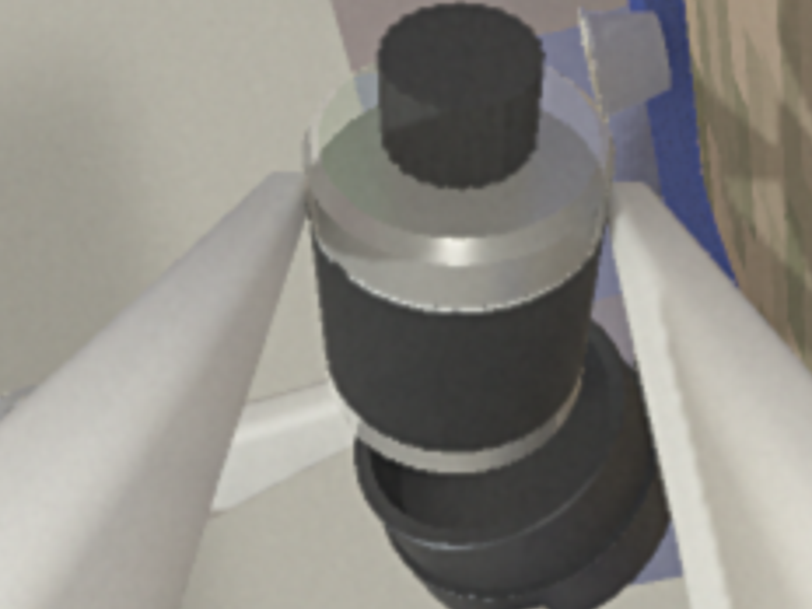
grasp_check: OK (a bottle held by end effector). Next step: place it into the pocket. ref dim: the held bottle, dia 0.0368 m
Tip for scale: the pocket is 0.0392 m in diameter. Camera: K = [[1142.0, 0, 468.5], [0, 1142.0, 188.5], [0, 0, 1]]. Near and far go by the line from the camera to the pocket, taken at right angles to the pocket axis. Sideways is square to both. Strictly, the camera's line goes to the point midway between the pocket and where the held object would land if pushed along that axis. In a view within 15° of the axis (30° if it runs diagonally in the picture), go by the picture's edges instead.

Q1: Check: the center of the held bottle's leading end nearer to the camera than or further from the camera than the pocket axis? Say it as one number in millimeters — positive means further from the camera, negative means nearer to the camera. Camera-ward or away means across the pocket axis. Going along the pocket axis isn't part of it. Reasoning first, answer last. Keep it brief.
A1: Leading end at [454, 367], pocket at [484, 411]
Gap along the axis ≈ 11.6 mm
Pushed straight in, it lands at [483, 411]
Its miss has a component of 1.0 px further from the camera
Scale that way ≈ 5.04 px/mm
Offset = 1.0 / 5.04 = 0.2 mm
=> 0.2
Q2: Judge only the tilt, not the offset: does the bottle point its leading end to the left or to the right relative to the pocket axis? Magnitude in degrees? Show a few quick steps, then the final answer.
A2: Leading end at [454, 367]
50 mm back along its center line: [459, 116]
If it were straight, that would be at [293, 125]
The difference has a component of 140.3 px to the right
At about 8.56 px/mm, that's 140.3 / 8.56 = 16.4 mm
Its tail end leans asin(16.4 / 50) = 19° that way, so its leading end points to the left
=> Left, 19°
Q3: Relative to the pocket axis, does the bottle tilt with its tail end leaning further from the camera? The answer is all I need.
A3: No
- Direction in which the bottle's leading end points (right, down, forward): [-0.02, 0.69, 0.72]
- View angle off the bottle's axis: 35°
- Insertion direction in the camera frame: [0.37, 0.67, 0.64]
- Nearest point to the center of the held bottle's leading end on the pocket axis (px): [456, 367]
